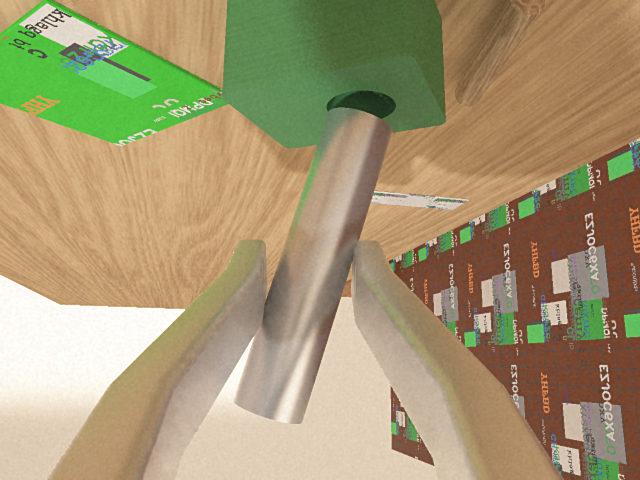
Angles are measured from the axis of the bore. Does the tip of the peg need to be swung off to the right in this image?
No.
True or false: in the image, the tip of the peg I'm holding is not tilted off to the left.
True
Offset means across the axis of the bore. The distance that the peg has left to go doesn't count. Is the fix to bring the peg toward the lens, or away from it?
Toward the lens, 3 mm.
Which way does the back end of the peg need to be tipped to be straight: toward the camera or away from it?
The back end needs to be tipped toward the camera.
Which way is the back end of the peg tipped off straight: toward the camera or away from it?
The back end is tipped away from the camera.
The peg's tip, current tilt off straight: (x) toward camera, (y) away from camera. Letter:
x
